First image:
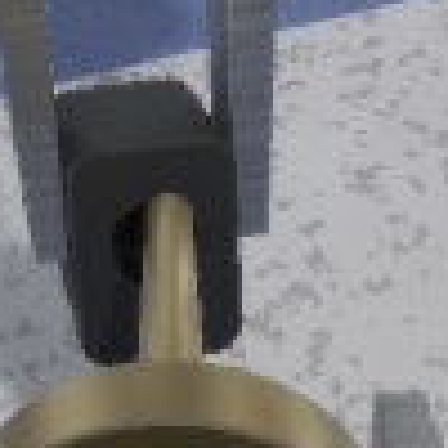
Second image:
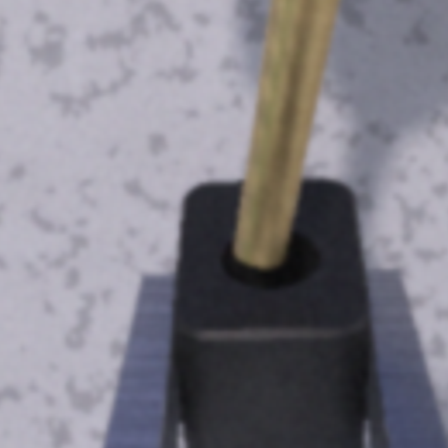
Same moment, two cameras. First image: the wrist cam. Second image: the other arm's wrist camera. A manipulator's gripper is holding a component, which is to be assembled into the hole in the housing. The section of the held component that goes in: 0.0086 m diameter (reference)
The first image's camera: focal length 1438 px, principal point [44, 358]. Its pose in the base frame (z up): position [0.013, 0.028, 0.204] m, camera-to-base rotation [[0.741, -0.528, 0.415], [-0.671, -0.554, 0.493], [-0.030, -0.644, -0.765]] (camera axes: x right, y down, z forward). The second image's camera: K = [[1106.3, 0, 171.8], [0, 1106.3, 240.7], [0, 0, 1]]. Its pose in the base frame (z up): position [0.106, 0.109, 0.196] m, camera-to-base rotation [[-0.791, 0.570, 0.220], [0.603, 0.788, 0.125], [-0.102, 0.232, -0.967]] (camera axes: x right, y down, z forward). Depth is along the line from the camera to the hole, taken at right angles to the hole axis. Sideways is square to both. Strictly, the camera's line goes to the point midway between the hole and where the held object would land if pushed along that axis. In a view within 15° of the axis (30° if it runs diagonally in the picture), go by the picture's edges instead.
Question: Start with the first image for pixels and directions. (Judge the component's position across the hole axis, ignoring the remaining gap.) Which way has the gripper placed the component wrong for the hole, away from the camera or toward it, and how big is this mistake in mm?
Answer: Toward the camera, 6.4 mm.
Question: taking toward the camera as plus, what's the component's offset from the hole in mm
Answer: +6.4 mm
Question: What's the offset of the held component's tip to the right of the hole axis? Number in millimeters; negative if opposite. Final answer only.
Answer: 3.8
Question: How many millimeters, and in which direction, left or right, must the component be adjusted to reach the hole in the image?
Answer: 3.8 mm, left
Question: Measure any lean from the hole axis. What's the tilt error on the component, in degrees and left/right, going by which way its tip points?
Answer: 12° right
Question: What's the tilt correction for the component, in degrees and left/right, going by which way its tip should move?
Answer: 12° left
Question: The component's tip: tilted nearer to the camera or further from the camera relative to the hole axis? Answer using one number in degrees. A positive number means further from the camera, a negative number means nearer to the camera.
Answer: -3
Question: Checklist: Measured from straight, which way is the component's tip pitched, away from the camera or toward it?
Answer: The tip is pitched 3° toward the camera.
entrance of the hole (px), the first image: [155, 243]
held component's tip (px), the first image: [169, 213]
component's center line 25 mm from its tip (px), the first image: [169, 298]
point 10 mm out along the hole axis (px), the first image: [166, 267]
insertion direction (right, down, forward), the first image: [-0.10, -0.44, 0.89]
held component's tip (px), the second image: [259, 253]
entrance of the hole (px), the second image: [270, 257]
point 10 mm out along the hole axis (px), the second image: [269, 200]
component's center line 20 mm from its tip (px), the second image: [283, 119]
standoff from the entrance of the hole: 6.4 mm
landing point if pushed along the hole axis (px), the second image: [260, 290]
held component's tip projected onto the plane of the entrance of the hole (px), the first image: [162, 198]
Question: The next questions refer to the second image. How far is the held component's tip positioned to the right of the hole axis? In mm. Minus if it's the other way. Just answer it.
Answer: -1.5
